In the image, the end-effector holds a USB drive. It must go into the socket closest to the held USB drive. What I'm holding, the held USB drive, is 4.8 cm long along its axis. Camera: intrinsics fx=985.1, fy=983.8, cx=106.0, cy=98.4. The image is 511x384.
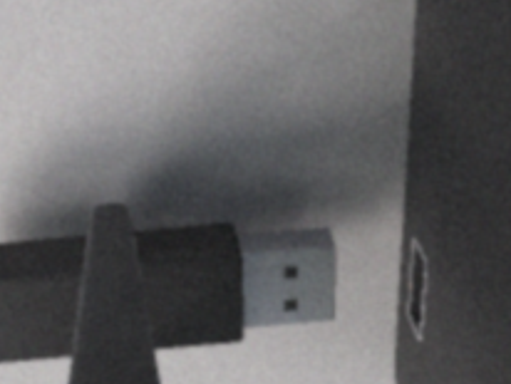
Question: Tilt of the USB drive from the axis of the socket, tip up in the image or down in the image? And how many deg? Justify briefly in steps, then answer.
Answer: Tip at (331, 274)
30 mm back along its center line: (100, 294)
If it were straight, that would be at (100, 294)
The difference has a component of 0.0 px up in the image
At about 7.85 px/mm, that's 0.0 / 7.85 = 0.0 mm
Its tail end leans asin(0.0 / 30) = 0° that way
Answer: 0°
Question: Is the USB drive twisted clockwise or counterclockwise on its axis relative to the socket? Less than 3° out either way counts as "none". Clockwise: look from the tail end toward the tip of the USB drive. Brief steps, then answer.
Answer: Across its tip, its midline runs from (331, 310) to (332, 236)
Matched to the socket, that would run from (331, 310) to (332, 236)
So it's rolled about 0°
Answer: none
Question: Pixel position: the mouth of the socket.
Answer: (417, 289)
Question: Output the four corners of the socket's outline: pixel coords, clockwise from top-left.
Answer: (414, 240), (425, 263), (420, 338), (409, 314)
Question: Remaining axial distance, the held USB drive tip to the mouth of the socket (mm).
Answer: 11.0 mm
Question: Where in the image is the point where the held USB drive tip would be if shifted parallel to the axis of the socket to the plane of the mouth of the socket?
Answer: (417, 266)
